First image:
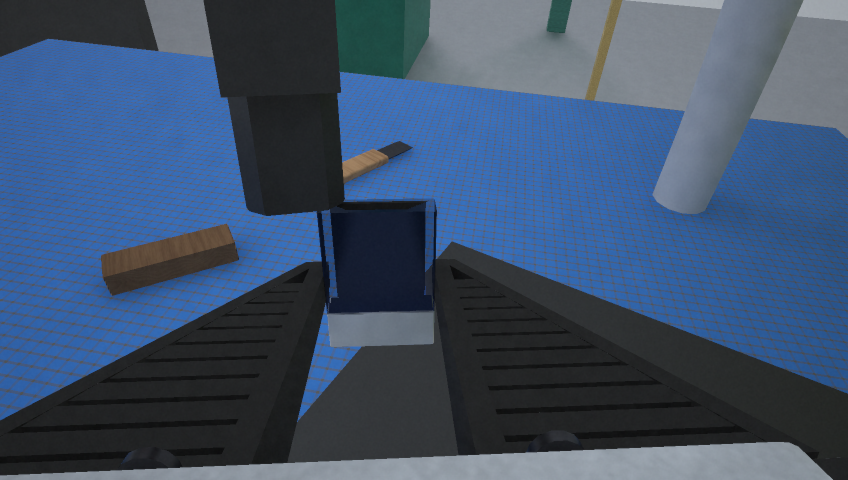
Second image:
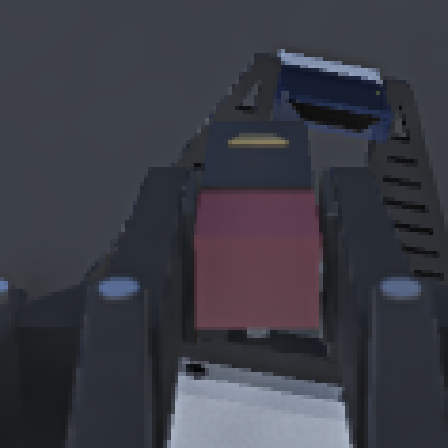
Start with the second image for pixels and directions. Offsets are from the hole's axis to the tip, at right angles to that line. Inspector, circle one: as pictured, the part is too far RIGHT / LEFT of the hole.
Left

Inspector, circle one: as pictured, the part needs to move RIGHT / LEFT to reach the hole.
Right

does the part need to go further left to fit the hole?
no

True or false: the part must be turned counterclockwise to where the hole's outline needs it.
False

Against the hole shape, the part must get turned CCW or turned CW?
CW

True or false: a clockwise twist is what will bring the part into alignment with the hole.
True
